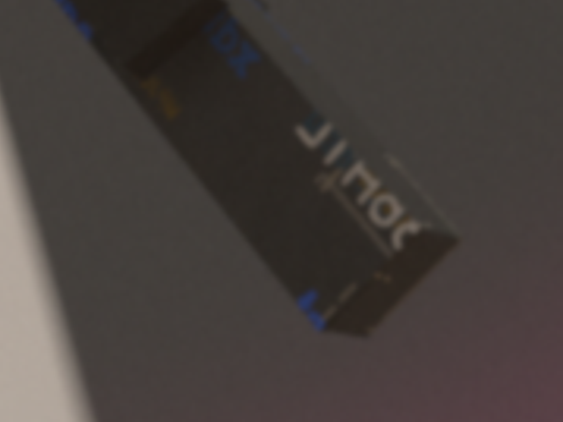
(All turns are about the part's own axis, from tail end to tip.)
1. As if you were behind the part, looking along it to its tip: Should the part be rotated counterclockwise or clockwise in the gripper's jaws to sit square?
counterclockwise
